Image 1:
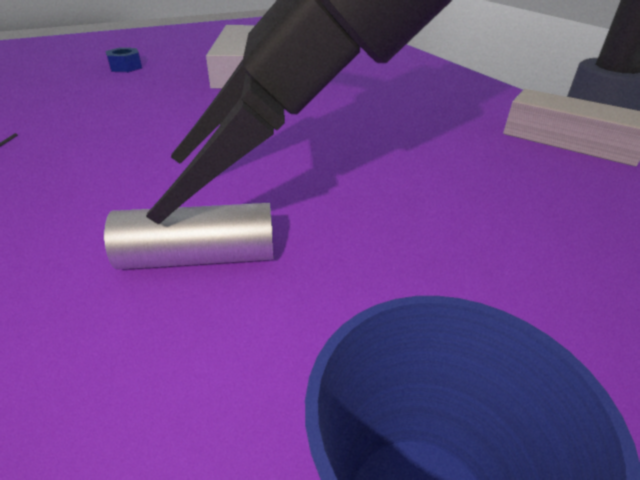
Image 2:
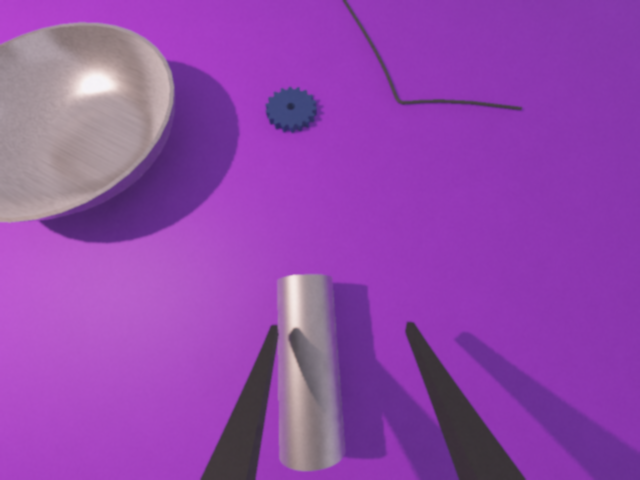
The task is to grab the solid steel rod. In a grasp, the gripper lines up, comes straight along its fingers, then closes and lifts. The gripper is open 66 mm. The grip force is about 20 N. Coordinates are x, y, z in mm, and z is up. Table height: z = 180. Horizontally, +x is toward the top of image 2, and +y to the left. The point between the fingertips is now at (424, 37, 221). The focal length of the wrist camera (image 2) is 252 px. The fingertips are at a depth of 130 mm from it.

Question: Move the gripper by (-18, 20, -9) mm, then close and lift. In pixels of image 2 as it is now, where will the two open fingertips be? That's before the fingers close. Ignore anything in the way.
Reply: (240, 364) and (365, 362)

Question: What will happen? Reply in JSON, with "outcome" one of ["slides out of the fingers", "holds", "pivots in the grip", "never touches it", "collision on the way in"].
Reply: {"outcome": "slides out of the fingers"}
